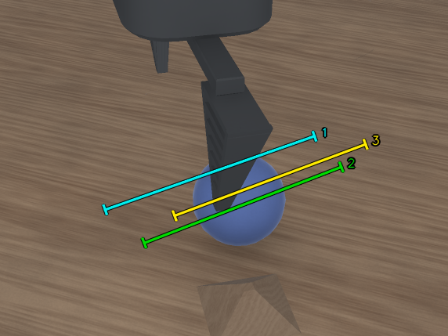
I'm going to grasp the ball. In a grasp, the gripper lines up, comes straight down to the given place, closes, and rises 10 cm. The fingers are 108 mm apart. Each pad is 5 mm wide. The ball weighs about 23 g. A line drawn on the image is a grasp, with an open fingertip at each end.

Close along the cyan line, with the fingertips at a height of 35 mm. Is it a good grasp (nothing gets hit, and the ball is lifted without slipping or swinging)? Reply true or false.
false
